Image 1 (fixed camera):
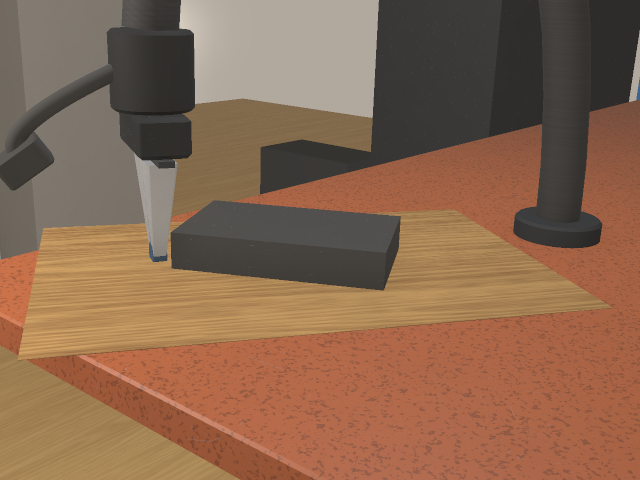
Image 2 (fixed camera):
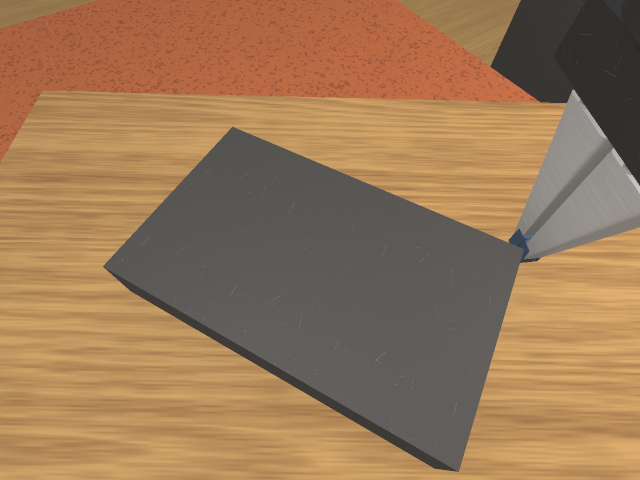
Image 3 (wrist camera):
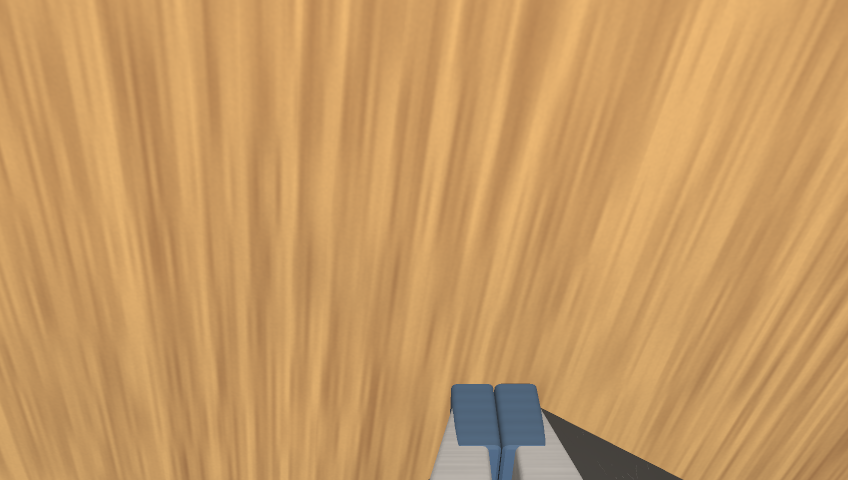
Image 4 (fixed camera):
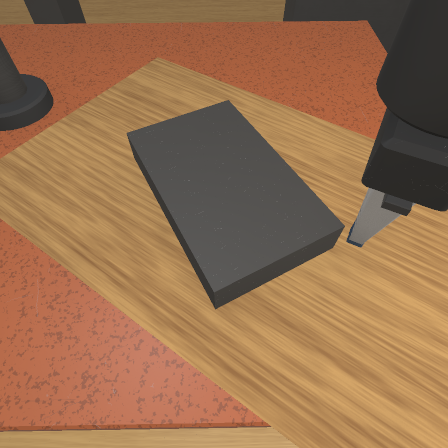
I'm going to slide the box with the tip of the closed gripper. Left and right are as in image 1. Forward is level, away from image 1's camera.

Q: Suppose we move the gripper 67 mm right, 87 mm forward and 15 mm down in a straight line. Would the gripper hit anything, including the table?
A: Yes.
